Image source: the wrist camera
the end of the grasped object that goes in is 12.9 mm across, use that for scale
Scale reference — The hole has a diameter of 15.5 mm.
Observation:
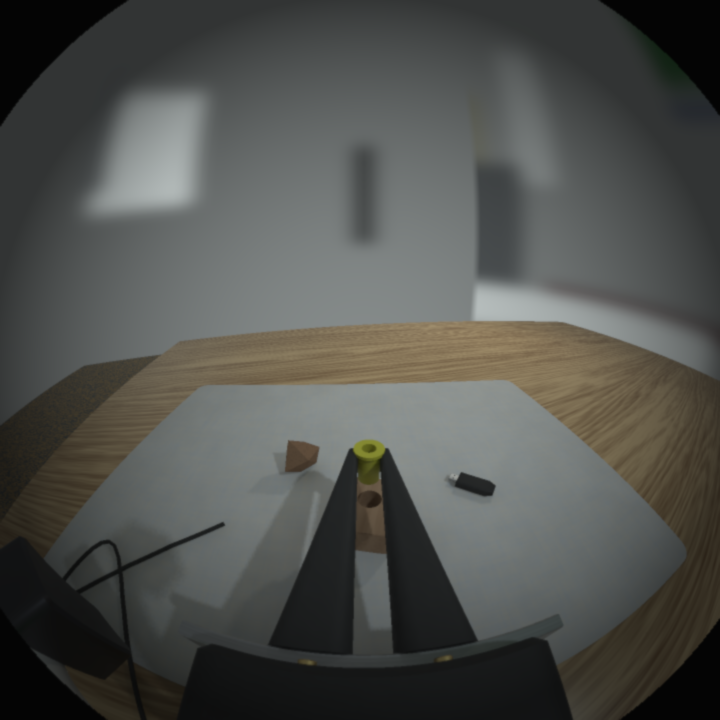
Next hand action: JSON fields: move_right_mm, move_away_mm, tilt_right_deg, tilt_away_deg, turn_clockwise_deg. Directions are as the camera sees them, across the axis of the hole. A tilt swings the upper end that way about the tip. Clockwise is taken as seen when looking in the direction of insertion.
{"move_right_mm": 0.8, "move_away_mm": -0.4, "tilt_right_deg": 0, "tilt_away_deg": 0, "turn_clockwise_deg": 0}

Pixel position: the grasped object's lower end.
[368, 477]

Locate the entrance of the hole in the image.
[369, 498]

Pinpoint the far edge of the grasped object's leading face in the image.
[368, 470]

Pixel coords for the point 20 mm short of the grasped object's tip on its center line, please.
[369, 451]

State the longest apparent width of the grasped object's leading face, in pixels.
22 px

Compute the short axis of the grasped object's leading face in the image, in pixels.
14 px

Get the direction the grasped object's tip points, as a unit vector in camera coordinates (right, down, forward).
[0.00, 0.94, 0.34]

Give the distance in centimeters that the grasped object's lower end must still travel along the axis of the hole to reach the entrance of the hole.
1.89 cm

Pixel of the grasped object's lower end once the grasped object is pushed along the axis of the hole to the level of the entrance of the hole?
[368, 498]
